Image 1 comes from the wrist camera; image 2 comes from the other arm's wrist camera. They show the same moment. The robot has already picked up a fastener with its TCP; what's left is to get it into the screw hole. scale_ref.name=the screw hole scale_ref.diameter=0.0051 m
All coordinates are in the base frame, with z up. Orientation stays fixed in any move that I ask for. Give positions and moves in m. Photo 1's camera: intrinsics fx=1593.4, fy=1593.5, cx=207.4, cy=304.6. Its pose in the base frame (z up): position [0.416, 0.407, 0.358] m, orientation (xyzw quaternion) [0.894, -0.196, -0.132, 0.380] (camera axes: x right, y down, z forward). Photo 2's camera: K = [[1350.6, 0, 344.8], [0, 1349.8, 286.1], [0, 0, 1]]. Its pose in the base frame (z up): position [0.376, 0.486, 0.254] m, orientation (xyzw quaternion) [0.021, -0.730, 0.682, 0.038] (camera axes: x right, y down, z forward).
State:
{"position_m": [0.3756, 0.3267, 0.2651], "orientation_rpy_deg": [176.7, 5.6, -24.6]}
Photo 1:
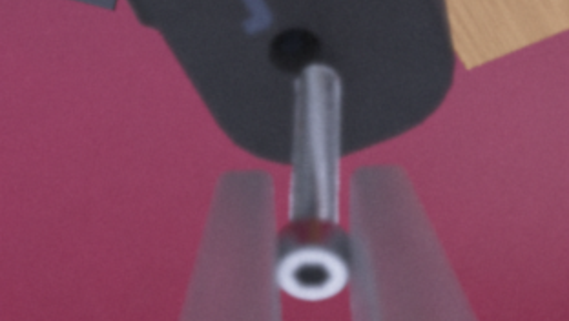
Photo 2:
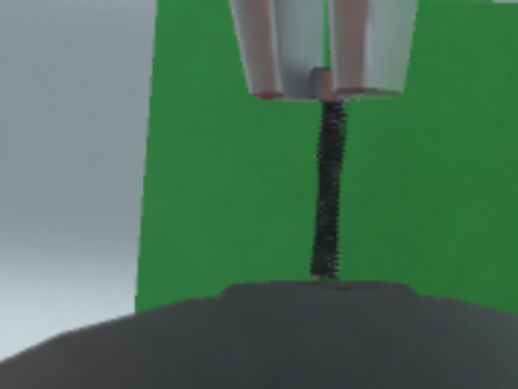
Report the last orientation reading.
[176.7, 5.6, -24.6]
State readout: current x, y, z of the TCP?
[0.3756, 0.3267, 0.2651]
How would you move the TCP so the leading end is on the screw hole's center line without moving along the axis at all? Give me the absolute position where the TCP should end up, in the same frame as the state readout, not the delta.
[0.3749, 0.3300, 0.2651]
